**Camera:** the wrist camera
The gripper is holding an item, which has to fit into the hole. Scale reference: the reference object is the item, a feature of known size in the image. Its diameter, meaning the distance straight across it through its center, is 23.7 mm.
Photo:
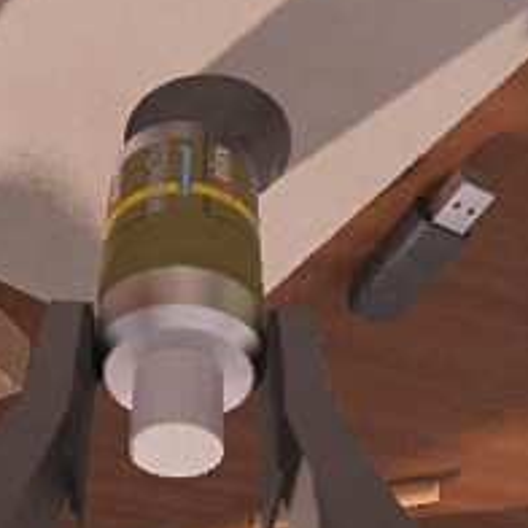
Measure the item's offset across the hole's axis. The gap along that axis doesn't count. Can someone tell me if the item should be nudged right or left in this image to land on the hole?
It should be nudged right.
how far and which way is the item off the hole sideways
3.8 mm left
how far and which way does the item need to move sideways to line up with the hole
3.8 mm right
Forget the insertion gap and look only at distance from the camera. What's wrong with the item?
Too far from the camera.
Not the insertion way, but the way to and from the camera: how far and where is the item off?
5.6 mm too far from the camera
